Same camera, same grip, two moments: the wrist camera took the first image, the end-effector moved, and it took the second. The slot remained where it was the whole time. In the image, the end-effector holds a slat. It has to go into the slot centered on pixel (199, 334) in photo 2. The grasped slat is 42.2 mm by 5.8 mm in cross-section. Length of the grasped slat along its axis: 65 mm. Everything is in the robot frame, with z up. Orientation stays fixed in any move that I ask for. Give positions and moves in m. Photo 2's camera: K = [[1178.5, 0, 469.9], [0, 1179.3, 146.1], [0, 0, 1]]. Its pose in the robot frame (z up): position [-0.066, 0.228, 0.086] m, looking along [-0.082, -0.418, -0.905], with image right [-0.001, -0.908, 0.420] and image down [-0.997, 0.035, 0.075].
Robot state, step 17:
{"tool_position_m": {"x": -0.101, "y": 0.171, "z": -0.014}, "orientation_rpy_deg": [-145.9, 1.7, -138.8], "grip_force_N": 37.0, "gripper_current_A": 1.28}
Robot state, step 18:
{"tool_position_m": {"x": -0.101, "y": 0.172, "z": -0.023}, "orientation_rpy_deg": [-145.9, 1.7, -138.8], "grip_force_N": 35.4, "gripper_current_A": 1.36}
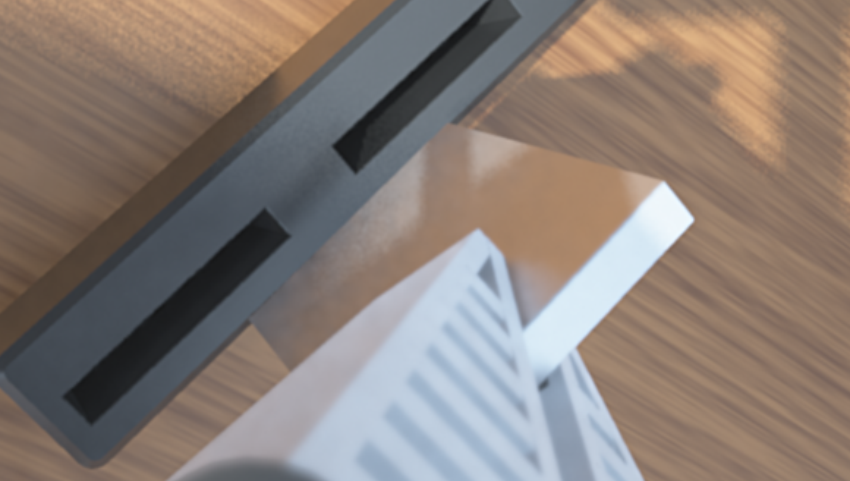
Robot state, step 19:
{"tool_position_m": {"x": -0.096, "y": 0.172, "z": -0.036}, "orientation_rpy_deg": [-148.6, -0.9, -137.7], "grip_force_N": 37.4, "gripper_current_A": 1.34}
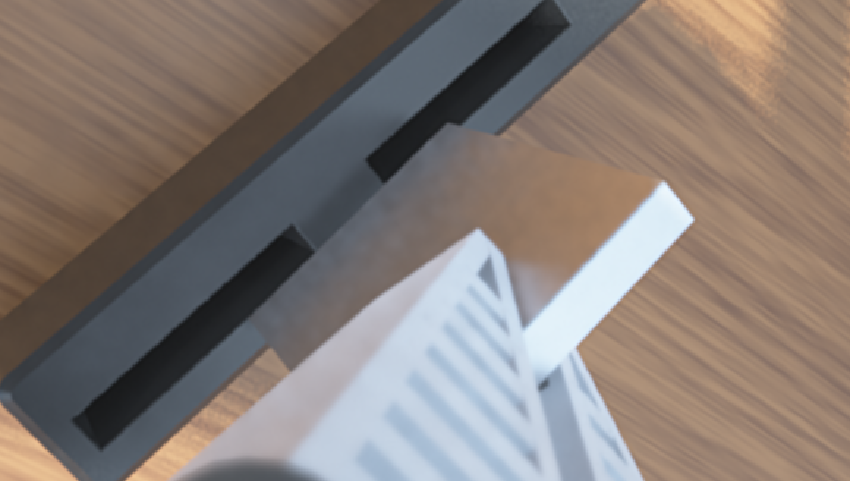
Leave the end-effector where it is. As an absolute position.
{"x": -0.096, "y": 0.172, "z": -0.036}

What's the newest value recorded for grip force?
37.4 N
